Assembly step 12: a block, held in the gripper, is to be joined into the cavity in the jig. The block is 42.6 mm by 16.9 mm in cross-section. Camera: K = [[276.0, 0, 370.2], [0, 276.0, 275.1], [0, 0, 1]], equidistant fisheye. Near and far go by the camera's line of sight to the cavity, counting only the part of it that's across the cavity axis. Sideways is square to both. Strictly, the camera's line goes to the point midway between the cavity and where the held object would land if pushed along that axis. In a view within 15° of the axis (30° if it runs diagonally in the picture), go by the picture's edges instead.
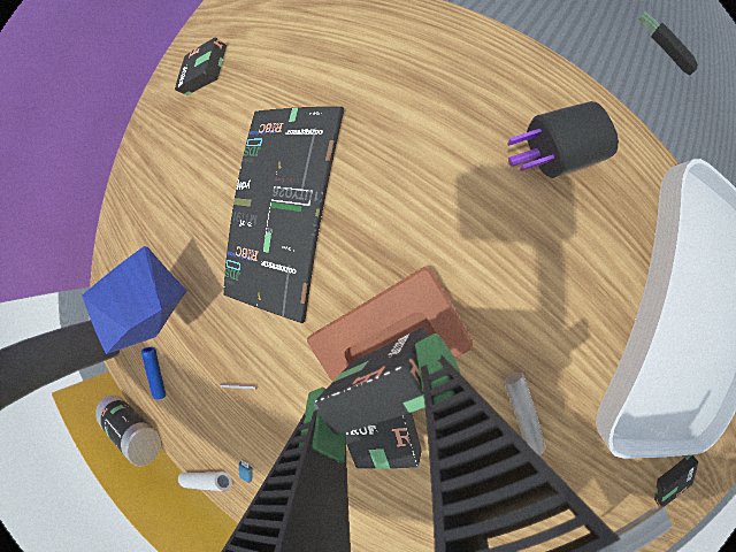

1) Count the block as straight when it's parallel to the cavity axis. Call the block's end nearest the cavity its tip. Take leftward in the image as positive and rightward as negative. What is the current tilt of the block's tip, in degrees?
-2°
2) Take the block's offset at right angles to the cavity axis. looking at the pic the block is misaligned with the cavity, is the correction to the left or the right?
to the left
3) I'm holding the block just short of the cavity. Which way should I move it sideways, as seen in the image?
Left.
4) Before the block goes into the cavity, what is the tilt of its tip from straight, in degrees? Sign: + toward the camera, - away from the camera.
+3°
